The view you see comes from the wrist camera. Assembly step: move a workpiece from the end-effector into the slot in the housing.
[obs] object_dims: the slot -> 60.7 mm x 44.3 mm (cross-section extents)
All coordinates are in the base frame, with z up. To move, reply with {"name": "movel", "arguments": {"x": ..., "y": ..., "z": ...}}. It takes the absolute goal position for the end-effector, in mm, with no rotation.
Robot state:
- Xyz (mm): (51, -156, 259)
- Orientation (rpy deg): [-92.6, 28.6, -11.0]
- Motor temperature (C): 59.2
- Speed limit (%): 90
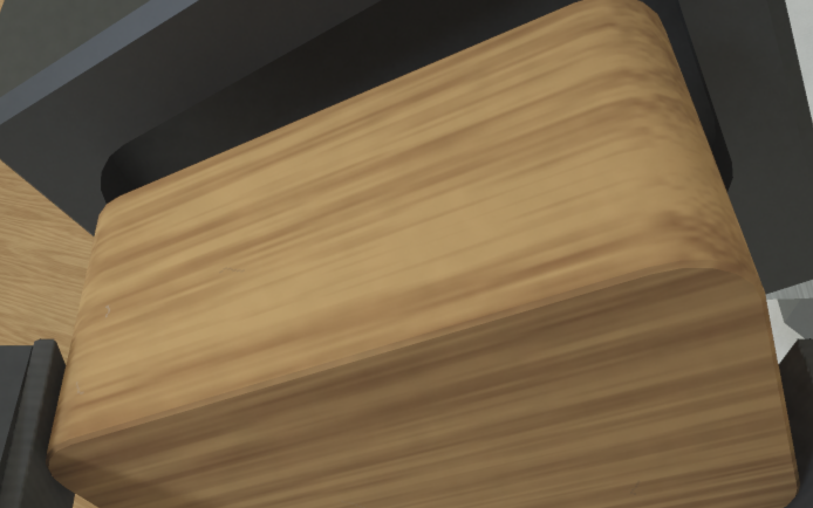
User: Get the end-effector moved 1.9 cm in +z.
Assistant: {"name": "movel", "arguments": {"x": 51, "y": -156, "z": 278}}

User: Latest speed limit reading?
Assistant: 90%
